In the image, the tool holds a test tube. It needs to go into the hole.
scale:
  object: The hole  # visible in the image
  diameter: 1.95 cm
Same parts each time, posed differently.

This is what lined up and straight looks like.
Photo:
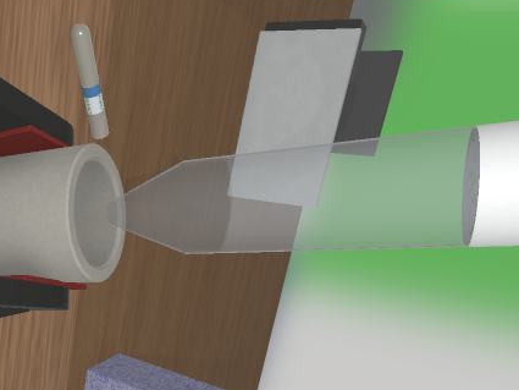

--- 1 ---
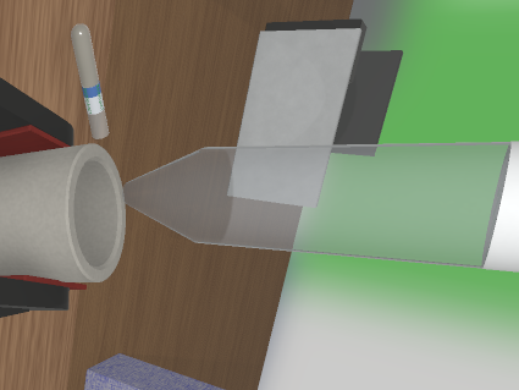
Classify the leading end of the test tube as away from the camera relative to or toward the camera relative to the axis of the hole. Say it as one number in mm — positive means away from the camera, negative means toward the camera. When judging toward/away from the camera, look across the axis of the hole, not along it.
1.5
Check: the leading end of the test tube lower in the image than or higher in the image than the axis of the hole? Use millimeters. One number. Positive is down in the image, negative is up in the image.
-3.4
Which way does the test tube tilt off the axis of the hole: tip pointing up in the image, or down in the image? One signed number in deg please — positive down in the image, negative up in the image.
-7
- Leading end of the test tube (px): [127, 193]

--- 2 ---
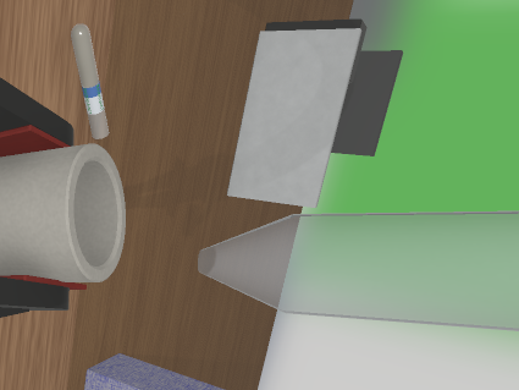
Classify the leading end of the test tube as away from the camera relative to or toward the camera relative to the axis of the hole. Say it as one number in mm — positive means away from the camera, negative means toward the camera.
1.5
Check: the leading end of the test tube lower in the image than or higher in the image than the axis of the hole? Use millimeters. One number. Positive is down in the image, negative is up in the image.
9.2
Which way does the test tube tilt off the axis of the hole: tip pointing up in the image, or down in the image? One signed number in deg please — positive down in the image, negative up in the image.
-3
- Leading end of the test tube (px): [200, 261]

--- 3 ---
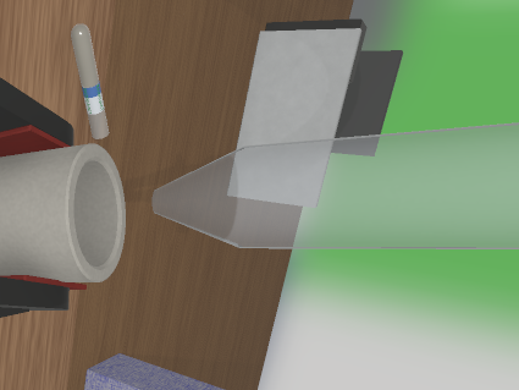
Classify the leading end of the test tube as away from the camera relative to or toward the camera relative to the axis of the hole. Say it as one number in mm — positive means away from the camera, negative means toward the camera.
-3.1
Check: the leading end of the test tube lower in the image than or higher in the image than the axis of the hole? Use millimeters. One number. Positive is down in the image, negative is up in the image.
-1.4
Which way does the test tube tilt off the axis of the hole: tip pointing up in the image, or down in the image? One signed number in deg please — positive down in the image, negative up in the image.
-2
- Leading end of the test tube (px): [155, 201]

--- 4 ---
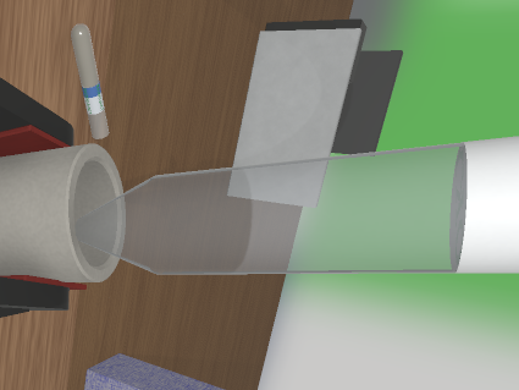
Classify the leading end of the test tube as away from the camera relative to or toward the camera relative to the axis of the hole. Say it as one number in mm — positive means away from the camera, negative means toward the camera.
-8.6
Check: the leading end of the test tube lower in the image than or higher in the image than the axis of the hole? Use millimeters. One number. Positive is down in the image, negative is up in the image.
2.6
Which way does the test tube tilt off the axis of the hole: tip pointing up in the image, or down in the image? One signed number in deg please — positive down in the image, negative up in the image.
0
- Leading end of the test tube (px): [80, 229]

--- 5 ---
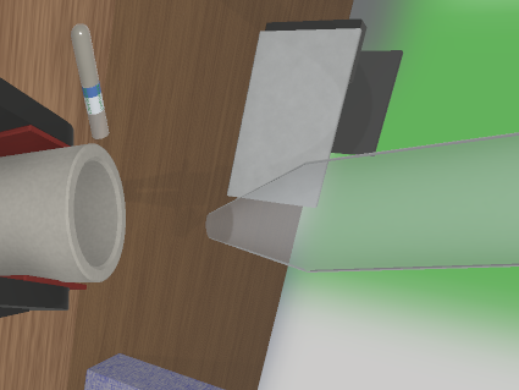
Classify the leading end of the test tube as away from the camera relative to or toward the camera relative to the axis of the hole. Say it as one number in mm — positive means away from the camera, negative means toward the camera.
-4.9
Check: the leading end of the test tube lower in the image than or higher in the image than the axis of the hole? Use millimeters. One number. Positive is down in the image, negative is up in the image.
3.2
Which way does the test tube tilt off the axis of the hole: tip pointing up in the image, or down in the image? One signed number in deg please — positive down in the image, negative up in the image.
2
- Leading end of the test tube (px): [210, 225]

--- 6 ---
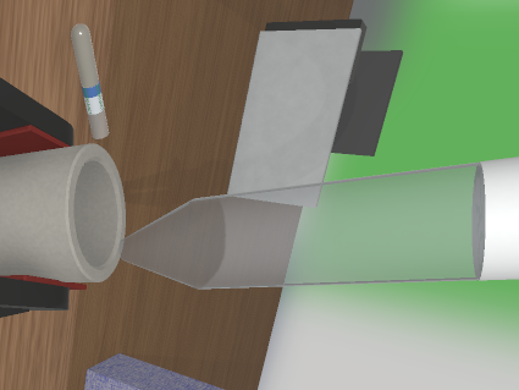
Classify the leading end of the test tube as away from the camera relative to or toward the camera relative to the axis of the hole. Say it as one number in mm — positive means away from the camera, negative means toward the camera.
2.5
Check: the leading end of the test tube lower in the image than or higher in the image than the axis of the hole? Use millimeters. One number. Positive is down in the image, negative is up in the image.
6.9
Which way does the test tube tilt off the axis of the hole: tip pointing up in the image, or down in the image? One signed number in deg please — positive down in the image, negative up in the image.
3
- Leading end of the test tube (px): [123, 250]

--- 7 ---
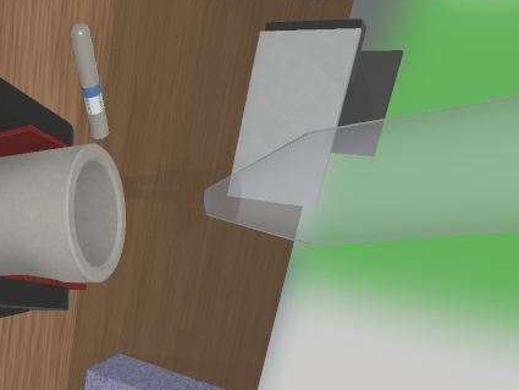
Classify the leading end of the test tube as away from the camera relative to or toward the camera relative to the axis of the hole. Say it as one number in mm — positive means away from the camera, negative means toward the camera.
-7.5
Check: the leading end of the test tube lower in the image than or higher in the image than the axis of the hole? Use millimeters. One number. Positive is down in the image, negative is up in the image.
-0.6
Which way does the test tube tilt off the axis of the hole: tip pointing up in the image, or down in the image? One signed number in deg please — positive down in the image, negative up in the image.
3
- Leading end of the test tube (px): [207, 202]
